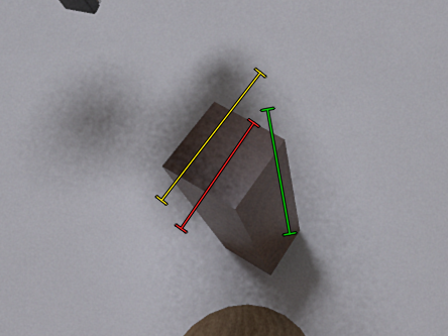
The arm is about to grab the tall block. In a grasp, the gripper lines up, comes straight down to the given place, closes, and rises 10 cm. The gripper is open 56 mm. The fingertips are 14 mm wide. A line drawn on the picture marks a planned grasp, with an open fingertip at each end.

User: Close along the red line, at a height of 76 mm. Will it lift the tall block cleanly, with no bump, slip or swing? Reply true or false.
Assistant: true
